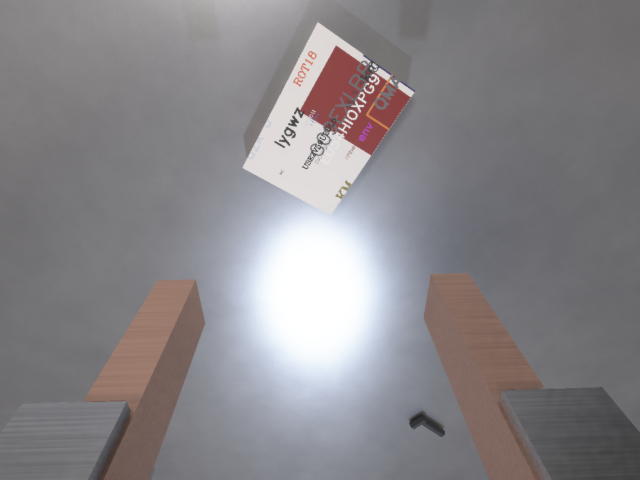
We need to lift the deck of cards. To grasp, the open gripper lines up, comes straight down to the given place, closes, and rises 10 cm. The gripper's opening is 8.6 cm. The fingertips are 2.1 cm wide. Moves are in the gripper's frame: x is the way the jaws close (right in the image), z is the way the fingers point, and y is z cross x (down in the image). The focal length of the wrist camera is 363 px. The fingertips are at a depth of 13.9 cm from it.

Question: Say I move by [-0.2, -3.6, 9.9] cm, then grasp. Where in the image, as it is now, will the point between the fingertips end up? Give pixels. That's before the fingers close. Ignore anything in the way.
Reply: [307, 137]

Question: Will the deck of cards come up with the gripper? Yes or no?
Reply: No
